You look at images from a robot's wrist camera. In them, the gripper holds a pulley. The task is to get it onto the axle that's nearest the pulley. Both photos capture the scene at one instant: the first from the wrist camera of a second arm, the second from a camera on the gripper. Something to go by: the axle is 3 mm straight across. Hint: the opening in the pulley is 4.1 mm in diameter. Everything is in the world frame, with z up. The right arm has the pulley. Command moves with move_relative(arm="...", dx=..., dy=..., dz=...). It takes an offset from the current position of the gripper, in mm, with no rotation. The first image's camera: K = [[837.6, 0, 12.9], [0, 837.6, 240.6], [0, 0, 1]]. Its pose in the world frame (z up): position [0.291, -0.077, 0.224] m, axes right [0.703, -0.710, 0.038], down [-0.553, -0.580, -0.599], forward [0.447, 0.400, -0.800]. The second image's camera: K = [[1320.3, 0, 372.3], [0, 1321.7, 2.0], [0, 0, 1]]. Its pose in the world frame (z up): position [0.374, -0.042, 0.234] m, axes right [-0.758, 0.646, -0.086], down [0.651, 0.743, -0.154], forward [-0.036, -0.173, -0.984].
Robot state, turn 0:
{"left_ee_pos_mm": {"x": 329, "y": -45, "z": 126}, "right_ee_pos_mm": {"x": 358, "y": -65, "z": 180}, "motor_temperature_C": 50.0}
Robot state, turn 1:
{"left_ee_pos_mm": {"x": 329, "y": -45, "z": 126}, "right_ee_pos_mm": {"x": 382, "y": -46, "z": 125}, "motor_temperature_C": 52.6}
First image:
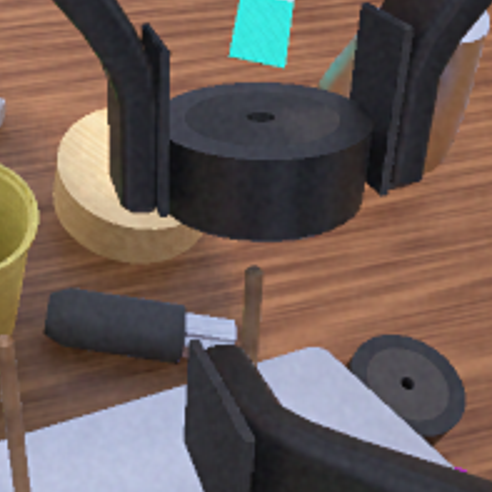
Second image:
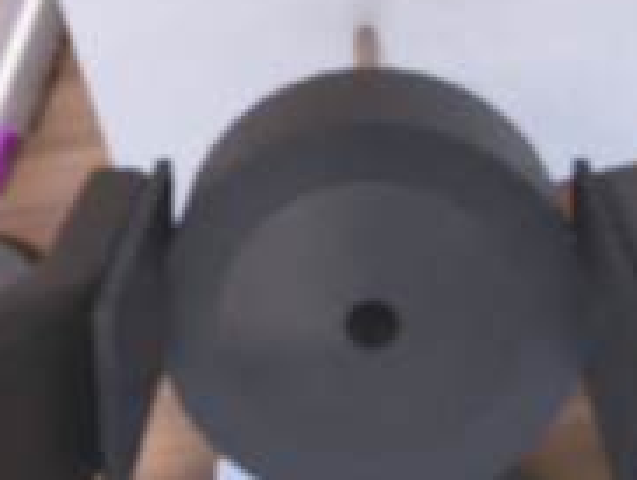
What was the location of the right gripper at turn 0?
{"x": 358, "y": -65, "z": 180}

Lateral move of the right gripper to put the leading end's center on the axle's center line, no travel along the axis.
move_relative(arm="right", dx=-2, dy=-2, dz=1)
